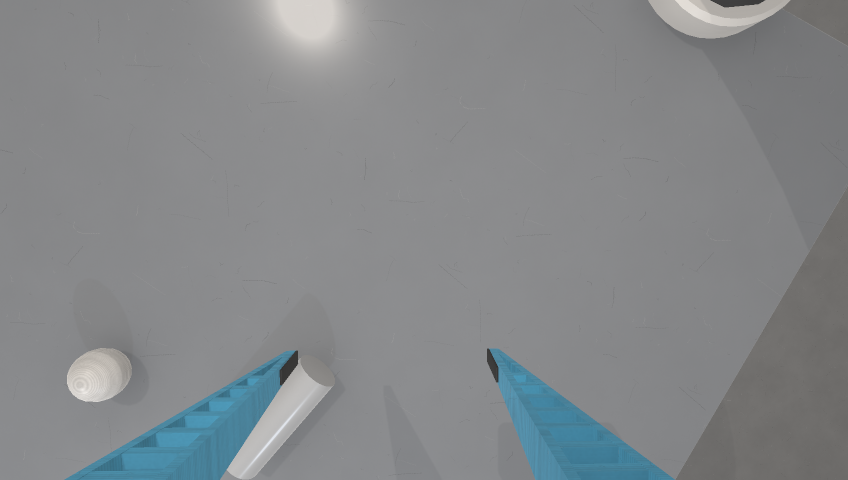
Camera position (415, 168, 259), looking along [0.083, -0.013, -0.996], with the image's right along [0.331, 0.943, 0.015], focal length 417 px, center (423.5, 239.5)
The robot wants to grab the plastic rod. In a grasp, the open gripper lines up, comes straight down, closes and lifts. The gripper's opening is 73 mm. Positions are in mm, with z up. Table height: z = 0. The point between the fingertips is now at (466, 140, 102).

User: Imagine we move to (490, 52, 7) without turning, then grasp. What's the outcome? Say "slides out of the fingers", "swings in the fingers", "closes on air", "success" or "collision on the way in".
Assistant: success
